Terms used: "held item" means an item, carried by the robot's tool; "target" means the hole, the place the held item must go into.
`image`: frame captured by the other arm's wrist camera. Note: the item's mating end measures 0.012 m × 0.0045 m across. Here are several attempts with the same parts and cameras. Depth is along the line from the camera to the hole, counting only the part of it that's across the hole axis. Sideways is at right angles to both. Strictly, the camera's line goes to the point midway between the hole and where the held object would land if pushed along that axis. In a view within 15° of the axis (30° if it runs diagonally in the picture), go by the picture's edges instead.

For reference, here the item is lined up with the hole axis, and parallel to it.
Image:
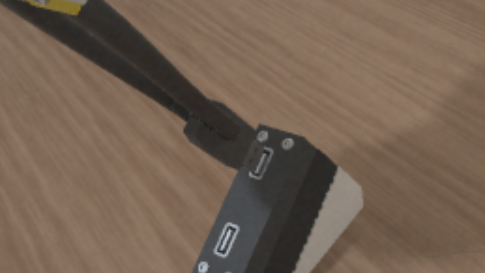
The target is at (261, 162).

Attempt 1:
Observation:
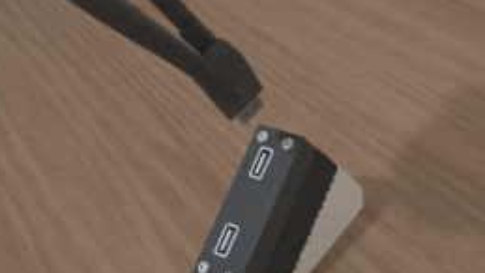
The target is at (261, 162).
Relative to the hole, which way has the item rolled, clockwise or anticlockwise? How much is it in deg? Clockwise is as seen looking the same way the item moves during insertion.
Clockwise, 20°
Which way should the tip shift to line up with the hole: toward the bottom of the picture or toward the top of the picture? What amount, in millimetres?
Down, 14.2 mm
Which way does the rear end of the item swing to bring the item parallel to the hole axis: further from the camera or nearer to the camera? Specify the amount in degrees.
Further, 10°
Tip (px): (251, 112)
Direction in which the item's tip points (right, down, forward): [0.19, 0.28, 0.94]

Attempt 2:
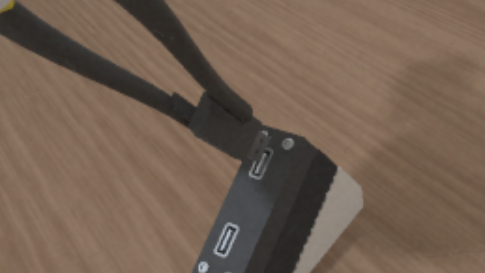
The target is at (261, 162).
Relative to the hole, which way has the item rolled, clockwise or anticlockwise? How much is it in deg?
Clockwise, 1°
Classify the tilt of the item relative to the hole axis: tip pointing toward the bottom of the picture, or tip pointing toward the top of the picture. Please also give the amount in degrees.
Up, 3°
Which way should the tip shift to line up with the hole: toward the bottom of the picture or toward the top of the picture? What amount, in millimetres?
Down, 4.9 mm
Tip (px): (261, 149)
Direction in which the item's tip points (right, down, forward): [0.39, 0.24, 0.89]
